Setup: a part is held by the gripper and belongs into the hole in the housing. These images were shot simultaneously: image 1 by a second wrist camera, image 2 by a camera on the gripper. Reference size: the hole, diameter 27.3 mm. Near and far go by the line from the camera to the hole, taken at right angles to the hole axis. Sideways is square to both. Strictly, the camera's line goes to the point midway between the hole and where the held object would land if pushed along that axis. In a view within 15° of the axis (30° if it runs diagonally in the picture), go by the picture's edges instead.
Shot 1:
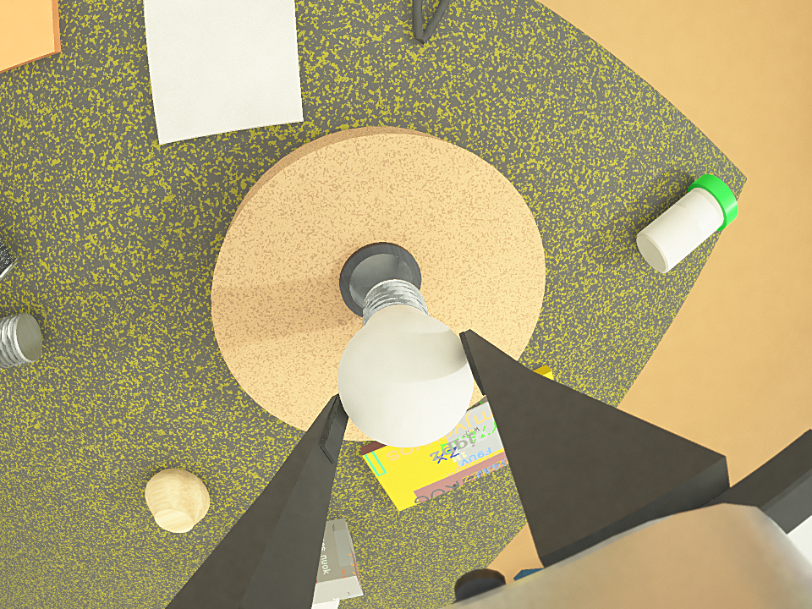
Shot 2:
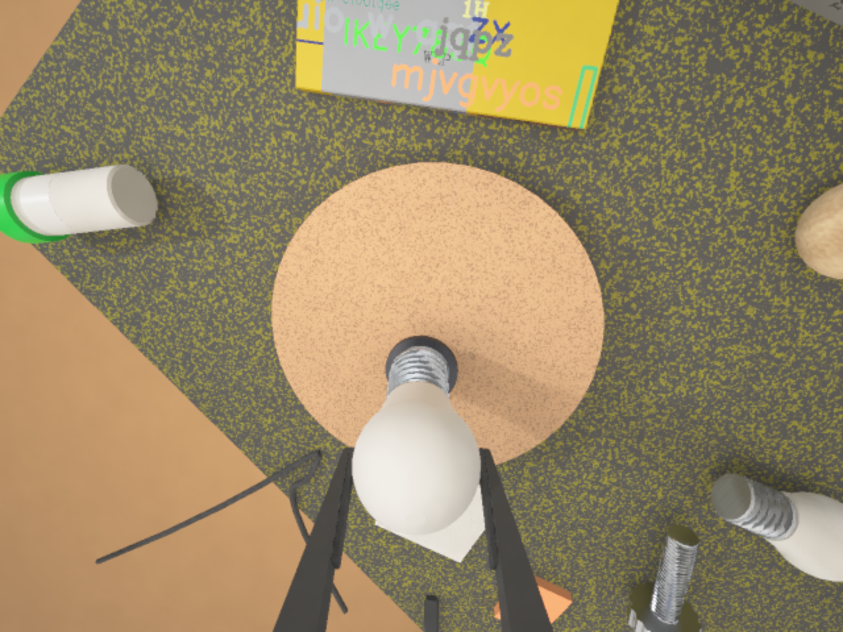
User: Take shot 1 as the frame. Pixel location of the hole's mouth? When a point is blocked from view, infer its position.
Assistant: [381, 283]
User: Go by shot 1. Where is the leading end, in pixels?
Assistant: [393, 306]
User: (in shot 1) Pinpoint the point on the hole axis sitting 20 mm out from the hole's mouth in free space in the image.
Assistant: [391, 305]
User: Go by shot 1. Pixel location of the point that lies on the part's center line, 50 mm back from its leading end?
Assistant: [404, 374]
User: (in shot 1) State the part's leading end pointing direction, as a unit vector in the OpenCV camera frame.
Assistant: [-0.09, -0.42, 0.90]
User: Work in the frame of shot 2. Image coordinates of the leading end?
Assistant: [418, 371]
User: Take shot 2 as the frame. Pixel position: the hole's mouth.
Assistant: [421, 371]
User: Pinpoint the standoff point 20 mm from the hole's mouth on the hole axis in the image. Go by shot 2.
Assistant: [416, 393]
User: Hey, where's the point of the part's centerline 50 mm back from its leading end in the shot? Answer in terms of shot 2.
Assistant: [416, 455]
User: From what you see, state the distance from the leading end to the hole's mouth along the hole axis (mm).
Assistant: 11.3 mm
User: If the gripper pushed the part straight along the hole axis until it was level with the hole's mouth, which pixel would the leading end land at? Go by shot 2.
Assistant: [421, 360]
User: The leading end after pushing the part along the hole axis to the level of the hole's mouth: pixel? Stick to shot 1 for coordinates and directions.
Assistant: [388, 294]
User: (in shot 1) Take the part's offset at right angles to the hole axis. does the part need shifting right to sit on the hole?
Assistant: no
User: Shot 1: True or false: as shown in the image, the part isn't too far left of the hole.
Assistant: True
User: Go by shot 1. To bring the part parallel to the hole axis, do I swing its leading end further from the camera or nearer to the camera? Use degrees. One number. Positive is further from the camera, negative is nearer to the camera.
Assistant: -6
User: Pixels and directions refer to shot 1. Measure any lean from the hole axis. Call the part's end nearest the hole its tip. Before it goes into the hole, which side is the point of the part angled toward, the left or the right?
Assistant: It's angled toward the right.
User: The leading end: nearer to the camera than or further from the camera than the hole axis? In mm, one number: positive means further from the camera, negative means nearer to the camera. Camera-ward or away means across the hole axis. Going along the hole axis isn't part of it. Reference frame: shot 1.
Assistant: 6.1
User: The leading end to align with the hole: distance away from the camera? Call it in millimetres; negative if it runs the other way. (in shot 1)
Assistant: -6.1
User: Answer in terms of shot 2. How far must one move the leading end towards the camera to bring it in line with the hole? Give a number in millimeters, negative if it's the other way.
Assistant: -6.0
